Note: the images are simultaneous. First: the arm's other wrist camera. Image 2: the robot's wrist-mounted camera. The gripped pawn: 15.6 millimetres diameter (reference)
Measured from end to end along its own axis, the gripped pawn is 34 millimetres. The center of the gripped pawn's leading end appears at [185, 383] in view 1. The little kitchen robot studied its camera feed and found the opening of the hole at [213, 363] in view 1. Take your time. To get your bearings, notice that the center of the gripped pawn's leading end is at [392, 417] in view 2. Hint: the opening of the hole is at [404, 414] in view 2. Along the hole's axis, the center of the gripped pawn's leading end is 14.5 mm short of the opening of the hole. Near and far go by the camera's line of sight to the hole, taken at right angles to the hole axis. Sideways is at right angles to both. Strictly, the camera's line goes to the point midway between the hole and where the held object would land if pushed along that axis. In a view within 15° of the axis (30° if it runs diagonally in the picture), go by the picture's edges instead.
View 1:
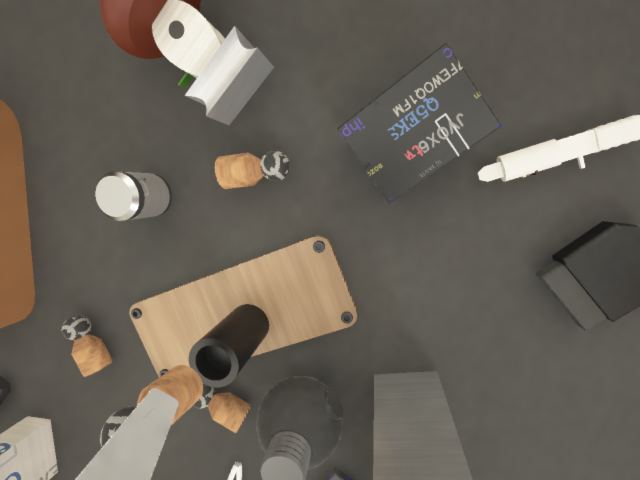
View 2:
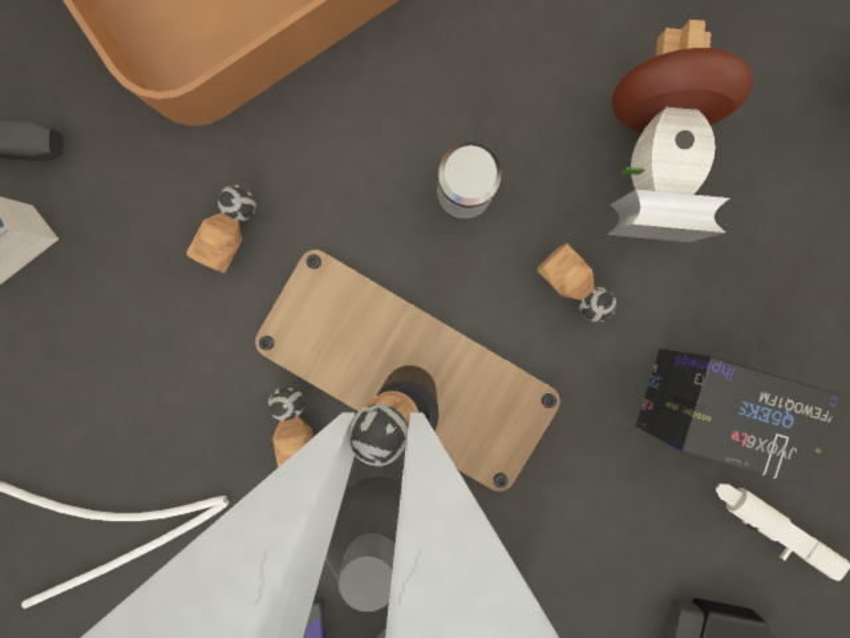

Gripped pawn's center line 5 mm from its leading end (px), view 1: [177, 390]
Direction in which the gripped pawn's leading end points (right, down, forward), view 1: [0.25, -0.14, 0.96]
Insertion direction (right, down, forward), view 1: [0.16, -0.17, 0.97]
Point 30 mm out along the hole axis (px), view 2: [398, 441]
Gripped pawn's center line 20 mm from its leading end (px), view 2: [383, 429]
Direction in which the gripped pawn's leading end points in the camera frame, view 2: [0.03, 0.06, 1.00]
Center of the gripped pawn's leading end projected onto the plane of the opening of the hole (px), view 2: [395, 407]
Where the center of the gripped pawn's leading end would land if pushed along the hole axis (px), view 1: [205, 363]
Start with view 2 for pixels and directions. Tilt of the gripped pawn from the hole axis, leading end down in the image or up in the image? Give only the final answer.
Down
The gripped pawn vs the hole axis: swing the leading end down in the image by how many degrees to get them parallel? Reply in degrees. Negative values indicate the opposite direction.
-5.7
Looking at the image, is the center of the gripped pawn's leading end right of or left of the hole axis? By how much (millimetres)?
2.8 mm left
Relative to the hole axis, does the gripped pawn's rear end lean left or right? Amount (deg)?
2.0° left
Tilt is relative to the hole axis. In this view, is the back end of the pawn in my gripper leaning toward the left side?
Yes
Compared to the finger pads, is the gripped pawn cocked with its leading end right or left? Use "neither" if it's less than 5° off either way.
neither
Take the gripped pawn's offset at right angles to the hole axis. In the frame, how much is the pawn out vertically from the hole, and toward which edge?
2.6 mm, toward the top edge
